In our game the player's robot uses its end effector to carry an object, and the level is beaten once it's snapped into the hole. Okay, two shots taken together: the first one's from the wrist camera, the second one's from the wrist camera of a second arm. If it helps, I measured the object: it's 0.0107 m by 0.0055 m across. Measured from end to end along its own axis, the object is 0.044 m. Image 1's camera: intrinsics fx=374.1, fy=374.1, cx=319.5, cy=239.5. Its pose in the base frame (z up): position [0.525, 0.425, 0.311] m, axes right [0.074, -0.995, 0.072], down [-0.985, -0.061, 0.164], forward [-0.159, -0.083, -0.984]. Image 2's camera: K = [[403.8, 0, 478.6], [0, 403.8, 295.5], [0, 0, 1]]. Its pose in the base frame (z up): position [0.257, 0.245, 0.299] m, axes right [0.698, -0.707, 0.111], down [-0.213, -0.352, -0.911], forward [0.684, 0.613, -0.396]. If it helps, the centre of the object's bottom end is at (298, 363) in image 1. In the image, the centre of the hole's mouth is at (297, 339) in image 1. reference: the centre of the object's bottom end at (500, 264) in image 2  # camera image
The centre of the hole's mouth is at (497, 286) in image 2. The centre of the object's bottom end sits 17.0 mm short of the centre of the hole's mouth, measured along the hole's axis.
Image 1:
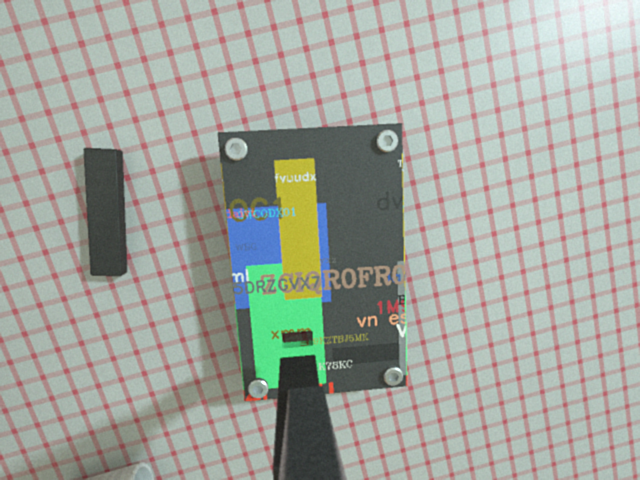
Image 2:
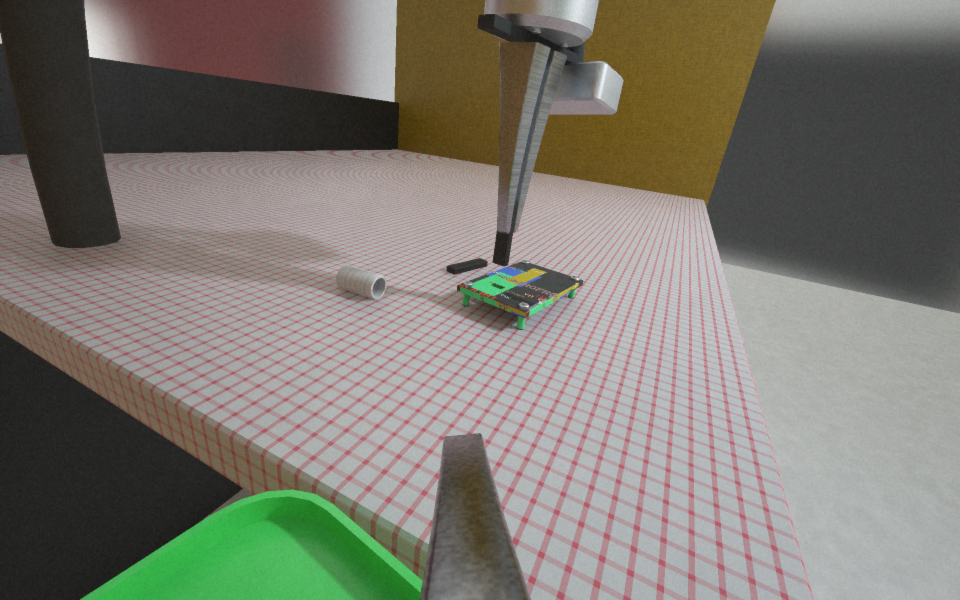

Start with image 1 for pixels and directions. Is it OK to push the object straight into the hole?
Yes. It's lined up and straight, so push it straight in.
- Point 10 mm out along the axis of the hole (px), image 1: (297, 352)
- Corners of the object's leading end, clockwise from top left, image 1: (281, 358), (313, 355), (314, 369), (282, 372)
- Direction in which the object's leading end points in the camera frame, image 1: [-0.07, -0.16, 0.98]
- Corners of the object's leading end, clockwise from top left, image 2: (492, 262), (496, 261), (507, 265), (504, 266)
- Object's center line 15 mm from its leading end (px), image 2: (503, 244)
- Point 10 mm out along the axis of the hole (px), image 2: (498, 273)
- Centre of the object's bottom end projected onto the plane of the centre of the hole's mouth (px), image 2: (497, 286)
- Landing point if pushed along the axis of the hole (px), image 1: (297, 339)
